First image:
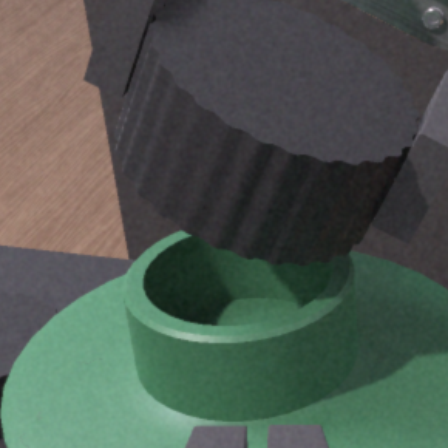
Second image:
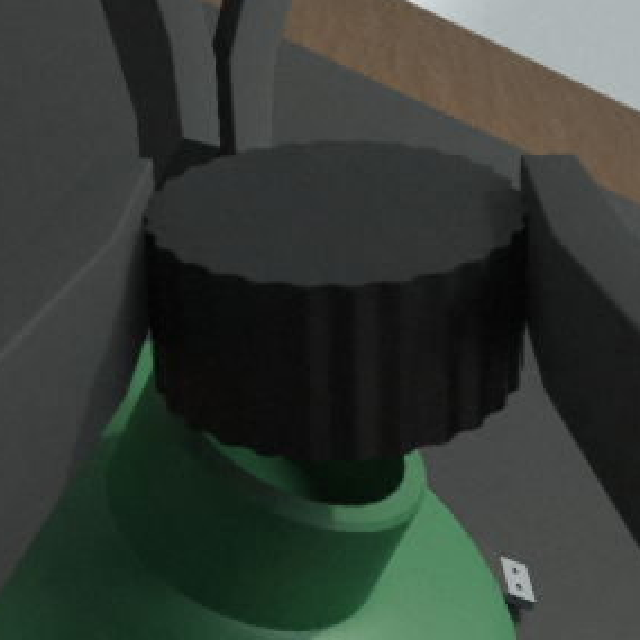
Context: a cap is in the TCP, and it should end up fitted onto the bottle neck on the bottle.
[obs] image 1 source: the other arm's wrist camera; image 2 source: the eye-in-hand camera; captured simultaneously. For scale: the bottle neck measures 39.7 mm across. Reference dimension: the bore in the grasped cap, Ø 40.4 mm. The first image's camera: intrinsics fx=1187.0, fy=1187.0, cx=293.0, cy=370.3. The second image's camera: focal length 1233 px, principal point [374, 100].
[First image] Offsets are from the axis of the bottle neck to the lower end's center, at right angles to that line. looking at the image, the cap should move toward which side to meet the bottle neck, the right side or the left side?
the left side
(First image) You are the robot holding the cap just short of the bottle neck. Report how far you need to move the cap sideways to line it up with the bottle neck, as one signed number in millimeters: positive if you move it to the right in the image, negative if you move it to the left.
-3.0 mm
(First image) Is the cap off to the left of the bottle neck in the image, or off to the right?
It's off to the right.
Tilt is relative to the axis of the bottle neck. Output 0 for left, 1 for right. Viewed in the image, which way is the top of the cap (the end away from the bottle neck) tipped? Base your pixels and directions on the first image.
1
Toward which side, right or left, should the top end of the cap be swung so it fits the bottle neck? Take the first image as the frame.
left
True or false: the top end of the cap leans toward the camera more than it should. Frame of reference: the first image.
True
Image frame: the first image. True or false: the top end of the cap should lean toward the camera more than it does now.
False
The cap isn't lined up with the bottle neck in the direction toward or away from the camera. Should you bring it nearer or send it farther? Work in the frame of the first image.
Nearer
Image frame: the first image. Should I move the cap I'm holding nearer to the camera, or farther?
I should move it nearer.
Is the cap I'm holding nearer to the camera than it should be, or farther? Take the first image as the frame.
It's farther than it should be.
